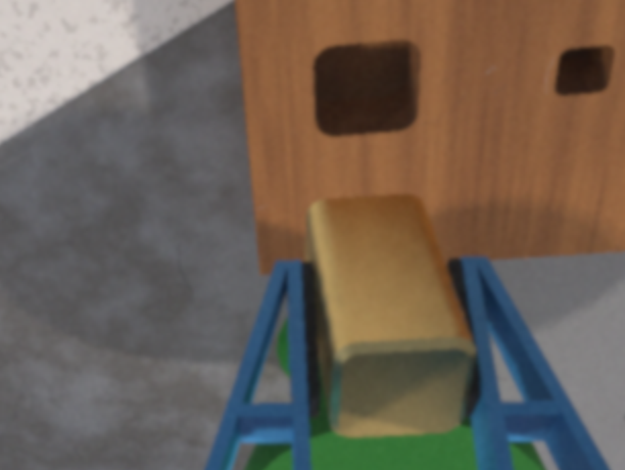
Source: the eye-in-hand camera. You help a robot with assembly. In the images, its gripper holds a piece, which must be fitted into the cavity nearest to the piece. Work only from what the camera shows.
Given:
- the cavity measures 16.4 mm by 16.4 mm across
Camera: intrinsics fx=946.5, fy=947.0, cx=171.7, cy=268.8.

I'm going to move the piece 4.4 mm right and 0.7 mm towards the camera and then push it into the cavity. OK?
Not yet. Tilt the piece's tail end 3° left, pivoting on its leading end. Turn it 3° counterclockwise, as seen from its tail end. Then make that move, and guide it straight in.
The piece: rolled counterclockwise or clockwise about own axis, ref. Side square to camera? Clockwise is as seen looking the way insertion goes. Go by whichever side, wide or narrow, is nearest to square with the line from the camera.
Clockwise
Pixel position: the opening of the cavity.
(366, 90)
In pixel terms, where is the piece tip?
(362, 239)
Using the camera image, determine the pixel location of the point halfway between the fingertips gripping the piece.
(378, 271)
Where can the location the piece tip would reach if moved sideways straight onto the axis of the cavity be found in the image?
(395, 228)
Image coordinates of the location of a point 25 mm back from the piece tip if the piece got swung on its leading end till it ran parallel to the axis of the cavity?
(385, 379)
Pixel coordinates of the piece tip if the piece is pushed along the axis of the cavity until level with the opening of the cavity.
(339, 100)
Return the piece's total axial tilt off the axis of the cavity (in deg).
3°
